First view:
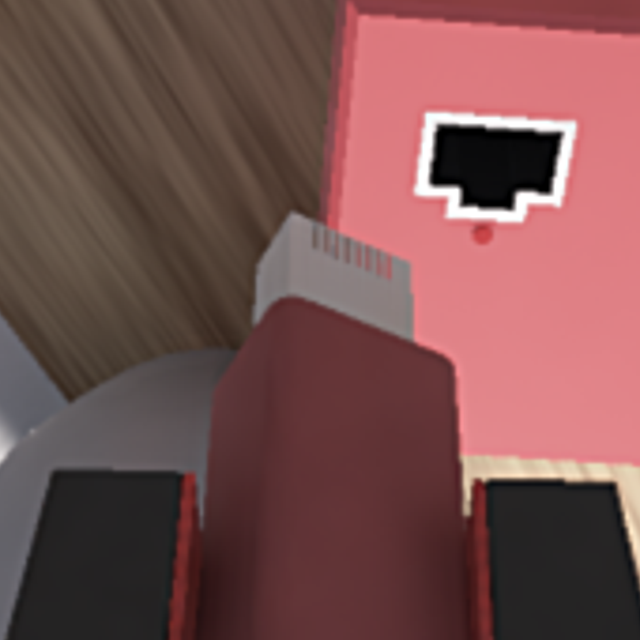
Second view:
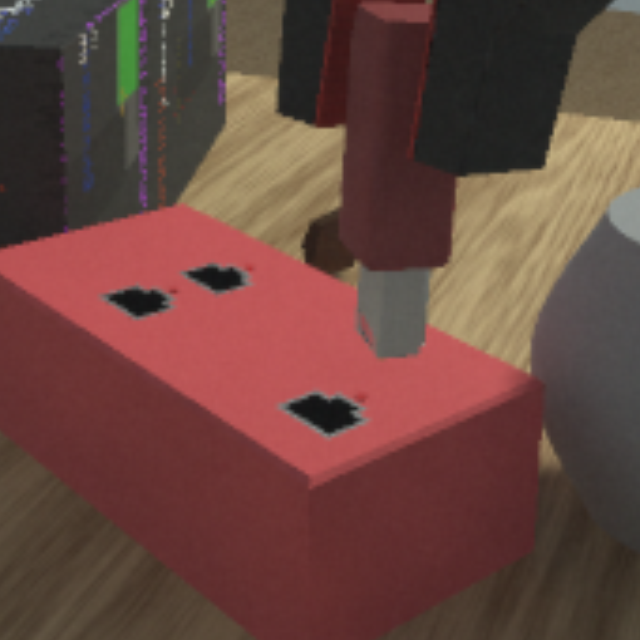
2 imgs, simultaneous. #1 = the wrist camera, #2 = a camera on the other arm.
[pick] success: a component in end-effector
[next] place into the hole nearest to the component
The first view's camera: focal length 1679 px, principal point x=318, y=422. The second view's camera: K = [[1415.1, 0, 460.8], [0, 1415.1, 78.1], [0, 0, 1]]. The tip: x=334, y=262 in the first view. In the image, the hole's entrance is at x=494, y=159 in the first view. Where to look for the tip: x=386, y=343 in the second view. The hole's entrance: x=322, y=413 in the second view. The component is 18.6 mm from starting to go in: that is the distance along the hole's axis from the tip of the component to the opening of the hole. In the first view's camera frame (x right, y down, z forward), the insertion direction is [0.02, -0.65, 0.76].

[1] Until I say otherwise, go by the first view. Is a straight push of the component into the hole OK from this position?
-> Not yet. Swing the component's rear end 3 deg to the near side, pivoting on its tip. Turn it 23 deg counterclockwise, as seen from its rear end. Shift the component 14.9 mm right and 2.1 mm to the far side. Then slide it straight in.
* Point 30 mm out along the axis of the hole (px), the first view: x=516, y=355
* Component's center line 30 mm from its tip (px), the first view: x=331, y=517
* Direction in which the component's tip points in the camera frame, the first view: [0.01, -0.70, 0.72]
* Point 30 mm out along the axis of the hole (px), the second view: x=326, y=246
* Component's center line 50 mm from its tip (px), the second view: x=409, y=30
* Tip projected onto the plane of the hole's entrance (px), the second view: x=382, y=449
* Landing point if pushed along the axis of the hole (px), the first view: x=337, y=148

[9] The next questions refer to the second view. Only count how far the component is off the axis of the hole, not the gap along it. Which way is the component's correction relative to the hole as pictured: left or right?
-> Left
